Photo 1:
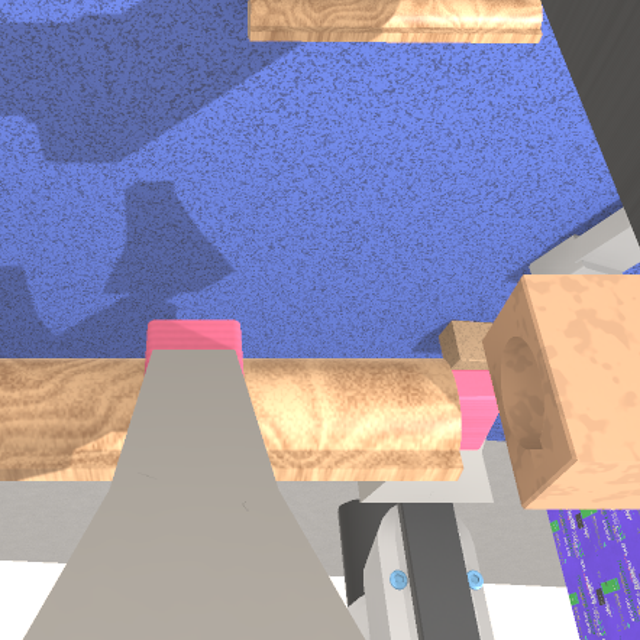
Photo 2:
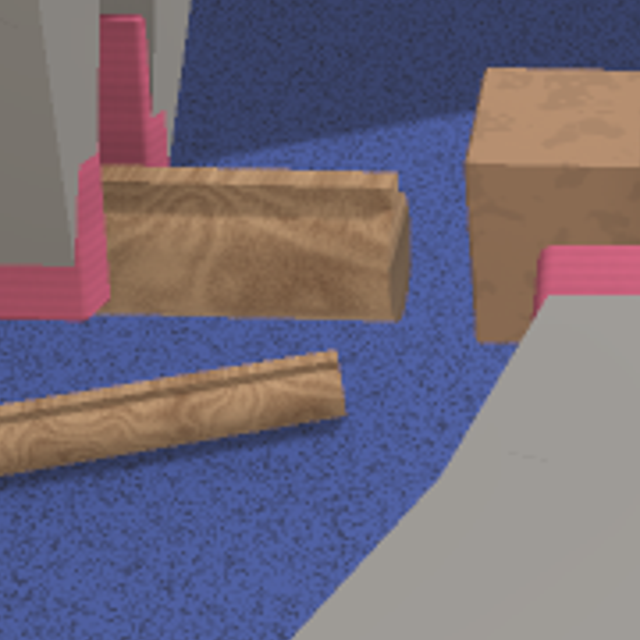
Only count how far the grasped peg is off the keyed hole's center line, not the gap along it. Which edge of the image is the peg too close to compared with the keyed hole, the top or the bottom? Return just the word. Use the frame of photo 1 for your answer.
bottom

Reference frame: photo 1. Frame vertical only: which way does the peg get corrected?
Toward the top

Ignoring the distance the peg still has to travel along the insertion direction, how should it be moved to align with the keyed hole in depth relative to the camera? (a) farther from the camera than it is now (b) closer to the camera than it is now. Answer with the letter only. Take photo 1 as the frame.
b
